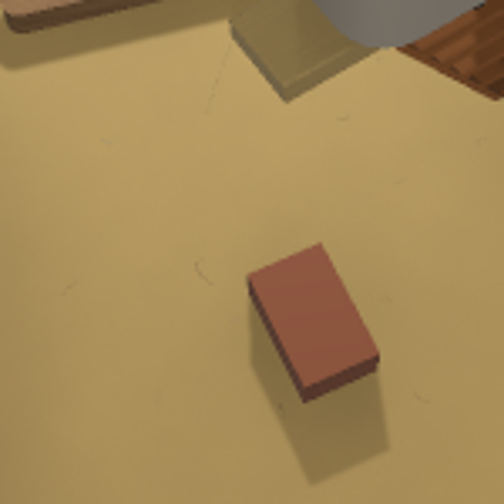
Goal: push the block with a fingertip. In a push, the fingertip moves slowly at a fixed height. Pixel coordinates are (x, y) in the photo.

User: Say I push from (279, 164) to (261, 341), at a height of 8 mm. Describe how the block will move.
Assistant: It slides, and turns counterclockwise by about 30° (seen from above).
